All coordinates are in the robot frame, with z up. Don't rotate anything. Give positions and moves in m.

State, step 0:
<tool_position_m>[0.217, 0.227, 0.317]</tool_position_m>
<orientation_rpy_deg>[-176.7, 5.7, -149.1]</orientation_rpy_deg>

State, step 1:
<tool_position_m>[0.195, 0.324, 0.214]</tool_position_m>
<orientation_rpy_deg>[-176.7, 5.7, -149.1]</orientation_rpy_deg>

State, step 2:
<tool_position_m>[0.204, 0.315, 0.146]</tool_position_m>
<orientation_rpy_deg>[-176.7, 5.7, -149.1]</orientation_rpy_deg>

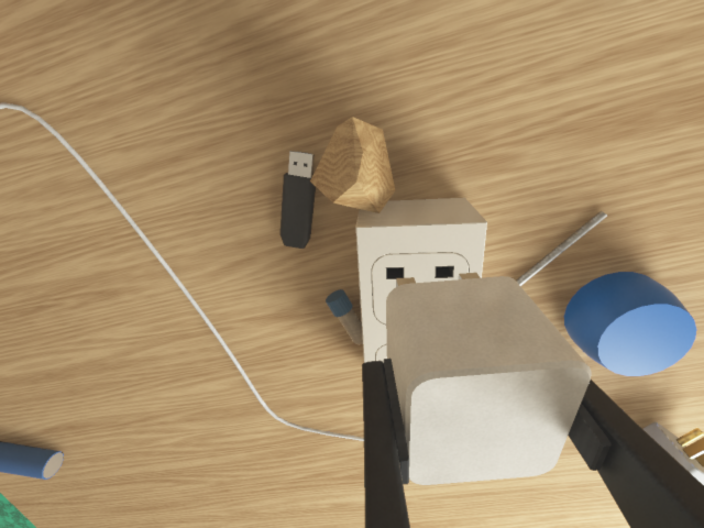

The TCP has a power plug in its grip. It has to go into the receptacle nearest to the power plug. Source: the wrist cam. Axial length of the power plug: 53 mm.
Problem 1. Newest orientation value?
[-176.7, 5.7, -149.1]
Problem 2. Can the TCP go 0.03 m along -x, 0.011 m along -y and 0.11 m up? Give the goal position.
[0.174, 0.304, 0.256]
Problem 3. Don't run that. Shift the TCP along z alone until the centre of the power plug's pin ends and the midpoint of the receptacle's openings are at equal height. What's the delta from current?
[0.000, 0.000, -0.031]
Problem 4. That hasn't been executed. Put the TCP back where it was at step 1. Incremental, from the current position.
[-0.009, 0.009, 0.068]
